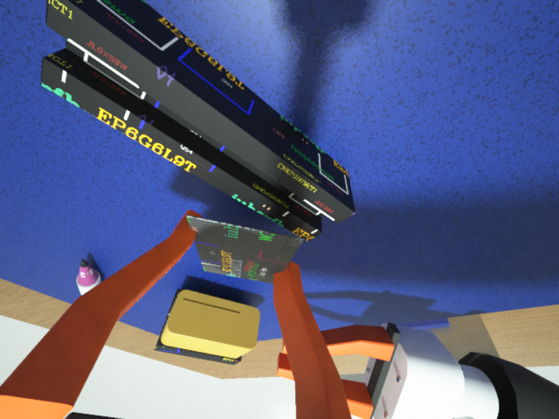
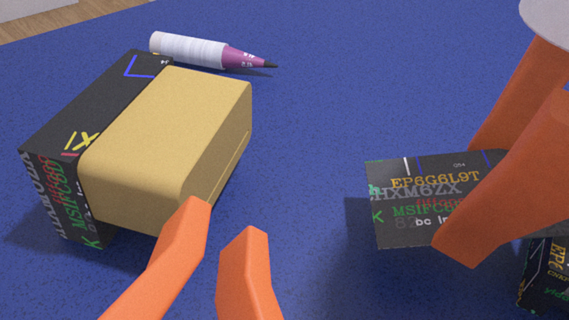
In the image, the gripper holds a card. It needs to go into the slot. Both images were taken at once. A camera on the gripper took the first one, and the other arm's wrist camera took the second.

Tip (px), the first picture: (240, 277)
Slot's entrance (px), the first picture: (212, 305)
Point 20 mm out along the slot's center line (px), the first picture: (218, 298)
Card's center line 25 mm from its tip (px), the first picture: (241, 267)
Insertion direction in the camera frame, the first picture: [-0.44, 0.59, 0.68]
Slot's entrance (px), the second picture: (229, 162)
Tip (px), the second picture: (370, 201)
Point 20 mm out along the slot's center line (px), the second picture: (267, 172)
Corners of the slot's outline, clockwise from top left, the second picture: (248, 129), (248, 131), (207, 202), (207, 200)
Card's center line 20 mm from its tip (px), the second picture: (415, 197)
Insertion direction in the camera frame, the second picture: [-0.96, -0.23, 0.18]
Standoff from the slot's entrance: 70.5 mm
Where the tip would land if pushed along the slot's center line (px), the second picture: (227, 165)
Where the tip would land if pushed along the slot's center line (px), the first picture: (215, 307)

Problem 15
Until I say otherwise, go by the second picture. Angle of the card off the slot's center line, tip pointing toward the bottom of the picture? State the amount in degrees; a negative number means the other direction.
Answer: 19

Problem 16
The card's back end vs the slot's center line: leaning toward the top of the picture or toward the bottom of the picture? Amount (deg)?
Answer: 19° up

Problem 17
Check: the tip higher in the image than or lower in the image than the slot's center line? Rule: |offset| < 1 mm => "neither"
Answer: Lower

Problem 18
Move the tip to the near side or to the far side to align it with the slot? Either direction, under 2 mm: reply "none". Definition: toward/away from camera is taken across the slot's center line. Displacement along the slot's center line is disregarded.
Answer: Far side

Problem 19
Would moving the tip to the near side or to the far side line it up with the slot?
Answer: Far side

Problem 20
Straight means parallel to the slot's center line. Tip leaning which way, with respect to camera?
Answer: Toward the camera.

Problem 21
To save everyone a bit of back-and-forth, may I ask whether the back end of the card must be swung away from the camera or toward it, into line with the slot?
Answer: Toward
